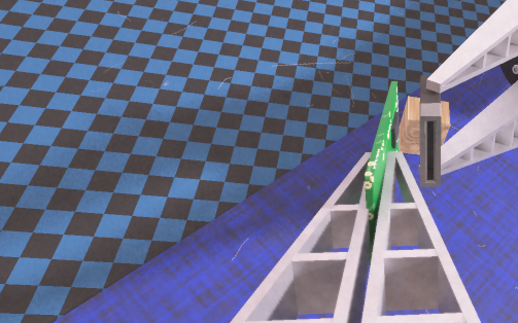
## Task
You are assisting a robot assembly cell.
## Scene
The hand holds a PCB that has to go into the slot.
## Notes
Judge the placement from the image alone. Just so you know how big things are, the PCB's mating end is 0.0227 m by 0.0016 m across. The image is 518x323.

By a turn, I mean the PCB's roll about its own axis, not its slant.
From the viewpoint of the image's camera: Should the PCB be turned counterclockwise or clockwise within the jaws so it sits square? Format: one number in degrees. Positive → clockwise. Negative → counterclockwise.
0
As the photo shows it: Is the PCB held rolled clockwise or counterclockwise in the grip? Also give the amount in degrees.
0 degrees
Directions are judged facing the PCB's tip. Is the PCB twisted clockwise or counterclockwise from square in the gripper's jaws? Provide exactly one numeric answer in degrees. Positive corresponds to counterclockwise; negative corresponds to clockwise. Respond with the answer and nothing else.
0
